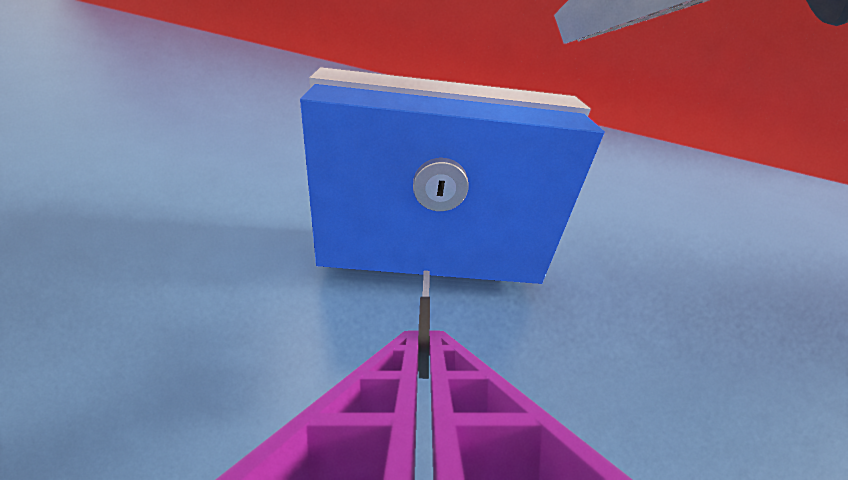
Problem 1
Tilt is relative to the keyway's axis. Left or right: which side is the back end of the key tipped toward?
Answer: Left

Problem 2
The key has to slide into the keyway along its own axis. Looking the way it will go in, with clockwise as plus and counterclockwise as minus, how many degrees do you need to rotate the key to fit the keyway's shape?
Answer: +6°

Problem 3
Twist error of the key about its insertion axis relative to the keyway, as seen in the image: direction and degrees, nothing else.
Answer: counterclockwise 6°

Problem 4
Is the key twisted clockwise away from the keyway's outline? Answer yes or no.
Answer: No

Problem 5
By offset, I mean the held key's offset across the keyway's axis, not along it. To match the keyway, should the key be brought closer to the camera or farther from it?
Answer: Closer

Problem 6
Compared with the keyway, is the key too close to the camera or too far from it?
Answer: Too far

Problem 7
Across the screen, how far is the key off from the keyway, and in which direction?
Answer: 7 mm to the left

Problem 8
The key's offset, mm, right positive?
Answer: -7 mm
